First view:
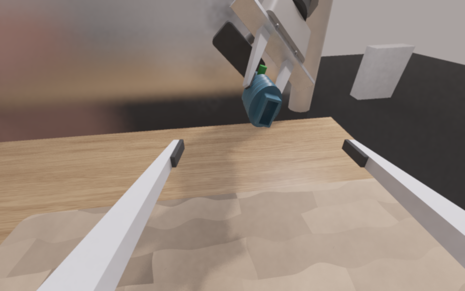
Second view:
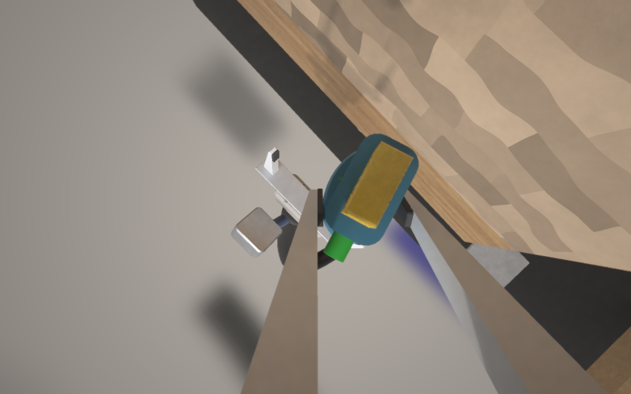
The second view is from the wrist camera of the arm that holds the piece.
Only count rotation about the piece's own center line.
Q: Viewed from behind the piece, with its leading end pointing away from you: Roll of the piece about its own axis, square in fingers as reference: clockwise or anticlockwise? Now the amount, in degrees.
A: clockwise, 29 deg
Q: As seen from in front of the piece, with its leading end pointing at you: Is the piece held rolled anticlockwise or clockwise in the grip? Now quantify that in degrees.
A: anticlockwise, 29 deg
